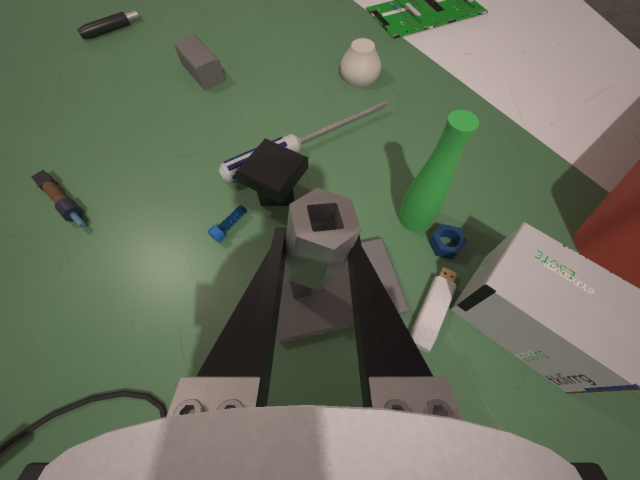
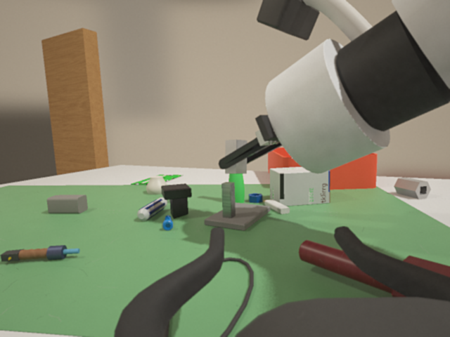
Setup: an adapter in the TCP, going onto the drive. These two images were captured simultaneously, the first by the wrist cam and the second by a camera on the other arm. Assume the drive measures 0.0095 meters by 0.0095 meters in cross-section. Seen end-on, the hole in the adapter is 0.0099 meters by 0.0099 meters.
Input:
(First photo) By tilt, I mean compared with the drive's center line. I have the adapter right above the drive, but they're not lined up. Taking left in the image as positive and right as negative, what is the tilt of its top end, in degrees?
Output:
-8.9°

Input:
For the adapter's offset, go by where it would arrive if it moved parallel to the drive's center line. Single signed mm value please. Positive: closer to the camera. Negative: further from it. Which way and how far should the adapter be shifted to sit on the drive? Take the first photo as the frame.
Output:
-5

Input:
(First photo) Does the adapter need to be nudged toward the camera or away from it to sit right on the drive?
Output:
Away from it
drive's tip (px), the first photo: (297, 262)
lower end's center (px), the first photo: (312, 263)
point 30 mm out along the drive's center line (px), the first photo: (291, 225)
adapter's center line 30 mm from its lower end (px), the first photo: (324, 218)
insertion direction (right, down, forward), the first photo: [0.00, 0.46, 0.89]
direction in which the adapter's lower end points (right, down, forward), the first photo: [-0.15, 0.52, 0.84]
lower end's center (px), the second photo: (235, 173)
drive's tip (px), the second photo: (228, 182)
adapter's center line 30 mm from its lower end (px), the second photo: (235, 142)
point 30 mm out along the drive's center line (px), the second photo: (226, 151)
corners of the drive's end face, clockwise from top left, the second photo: (221, 183), (225, 181), (234, 182), (230, 184)
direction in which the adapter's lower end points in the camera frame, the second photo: [-0.01, 1.00, -0.02]
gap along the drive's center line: 8 mm
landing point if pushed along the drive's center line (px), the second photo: (235, 182)
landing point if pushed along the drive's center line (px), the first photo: (312, 271)

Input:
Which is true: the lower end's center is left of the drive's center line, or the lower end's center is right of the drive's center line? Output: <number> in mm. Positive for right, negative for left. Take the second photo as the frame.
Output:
7

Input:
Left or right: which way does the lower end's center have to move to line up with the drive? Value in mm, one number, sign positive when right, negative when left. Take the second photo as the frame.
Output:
-7
